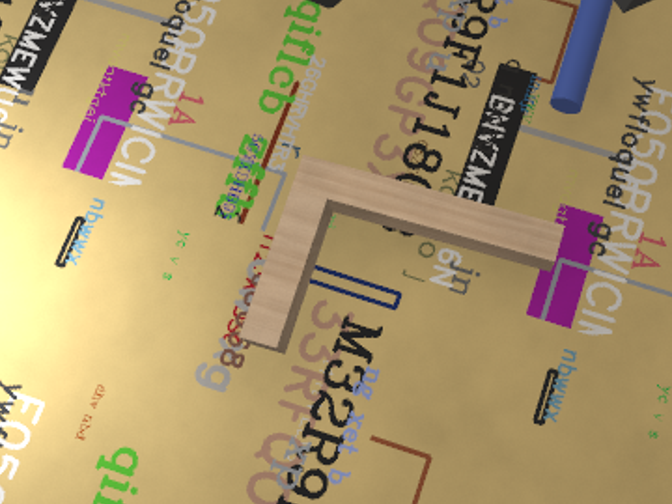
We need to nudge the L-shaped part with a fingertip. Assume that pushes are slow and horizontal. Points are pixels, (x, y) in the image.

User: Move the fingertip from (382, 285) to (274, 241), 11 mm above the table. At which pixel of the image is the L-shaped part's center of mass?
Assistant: (377, 234)

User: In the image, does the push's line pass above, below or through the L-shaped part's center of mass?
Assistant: Below it

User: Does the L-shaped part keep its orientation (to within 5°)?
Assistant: No
